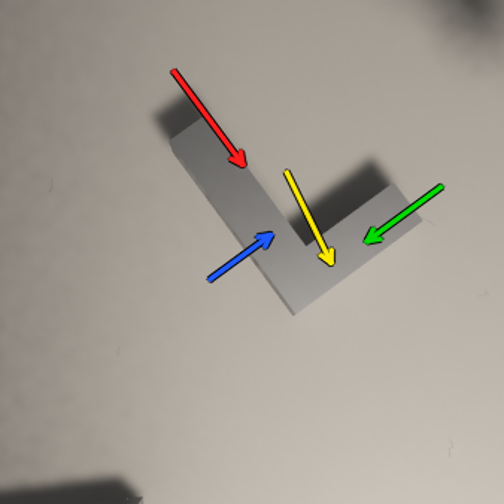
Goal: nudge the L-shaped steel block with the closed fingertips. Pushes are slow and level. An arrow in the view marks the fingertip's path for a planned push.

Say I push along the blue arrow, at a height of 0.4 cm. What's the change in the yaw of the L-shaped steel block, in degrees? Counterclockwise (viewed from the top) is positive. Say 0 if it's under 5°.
0
